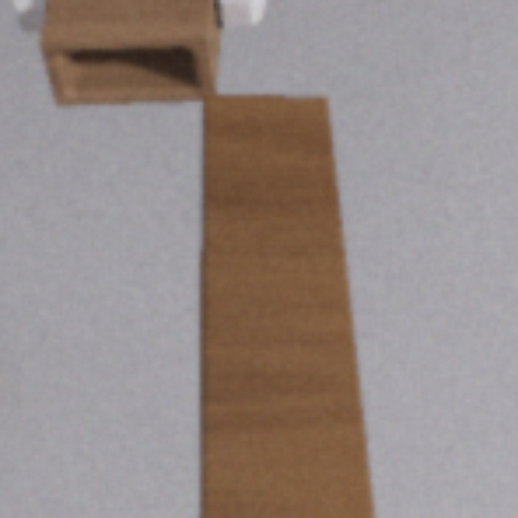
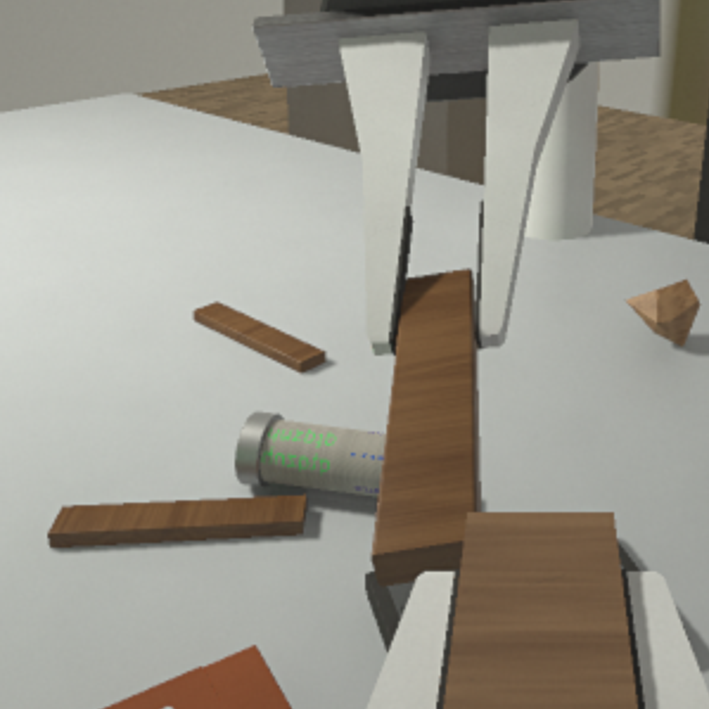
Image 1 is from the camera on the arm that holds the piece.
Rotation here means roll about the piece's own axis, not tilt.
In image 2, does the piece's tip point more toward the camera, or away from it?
Toward
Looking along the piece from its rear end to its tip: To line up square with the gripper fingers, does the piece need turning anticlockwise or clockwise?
Anticlockwise
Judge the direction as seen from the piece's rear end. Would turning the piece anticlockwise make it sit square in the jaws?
Yes
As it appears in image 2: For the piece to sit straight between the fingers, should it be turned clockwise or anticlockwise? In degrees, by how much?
3° clockwise
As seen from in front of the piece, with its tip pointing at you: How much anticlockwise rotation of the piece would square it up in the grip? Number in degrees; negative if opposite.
-3
